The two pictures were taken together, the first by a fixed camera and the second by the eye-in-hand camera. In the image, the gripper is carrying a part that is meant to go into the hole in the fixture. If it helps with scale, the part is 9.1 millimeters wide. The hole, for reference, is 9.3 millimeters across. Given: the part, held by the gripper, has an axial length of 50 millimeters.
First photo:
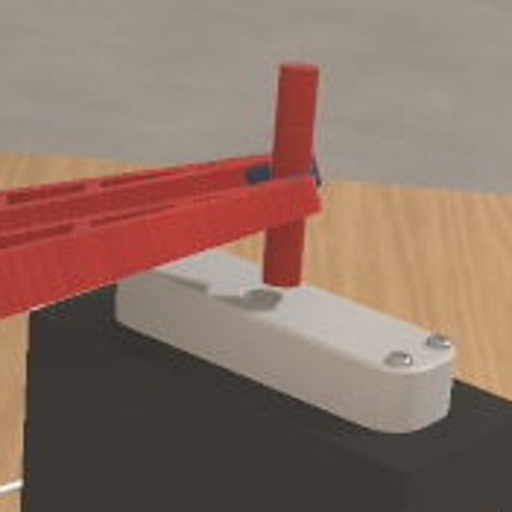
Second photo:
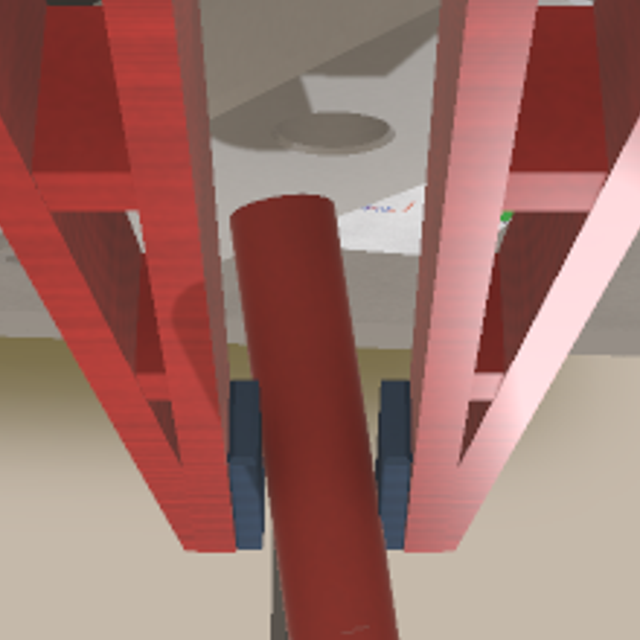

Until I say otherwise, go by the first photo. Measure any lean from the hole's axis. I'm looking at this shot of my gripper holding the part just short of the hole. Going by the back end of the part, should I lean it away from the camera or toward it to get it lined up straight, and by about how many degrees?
Toward the camera, 8°

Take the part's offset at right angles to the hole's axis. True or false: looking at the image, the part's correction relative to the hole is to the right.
False

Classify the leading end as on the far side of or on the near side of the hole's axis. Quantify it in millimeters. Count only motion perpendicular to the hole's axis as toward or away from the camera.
near side, 4.2 mm

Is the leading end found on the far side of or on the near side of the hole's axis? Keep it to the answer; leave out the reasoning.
near side

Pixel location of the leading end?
(280, 282)

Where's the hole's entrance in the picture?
(261, 295)

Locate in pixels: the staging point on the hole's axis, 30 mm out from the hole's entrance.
(272, 172)

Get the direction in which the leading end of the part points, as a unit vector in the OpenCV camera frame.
[-0.10, 0.95, 0.30]

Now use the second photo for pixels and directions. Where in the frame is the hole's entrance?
(333, 134)

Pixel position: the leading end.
(281, 212)

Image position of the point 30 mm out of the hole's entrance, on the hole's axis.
(333, 494)

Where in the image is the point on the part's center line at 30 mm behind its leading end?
(332, 561)

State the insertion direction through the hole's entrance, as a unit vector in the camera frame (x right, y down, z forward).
[0.00, -0.99, 0.11]

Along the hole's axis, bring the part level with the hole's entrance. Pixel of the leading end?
(282, 152)

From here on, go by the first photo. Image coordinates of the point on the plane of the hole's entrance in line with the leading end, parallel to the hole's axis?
(278, 304)

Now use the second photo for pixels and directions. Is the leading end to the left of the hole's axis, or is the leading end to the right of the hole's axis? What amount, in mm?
left, 4.3 mm

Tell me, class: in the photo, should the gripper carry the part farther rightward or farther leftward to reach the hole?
It should carry it farther rightward.
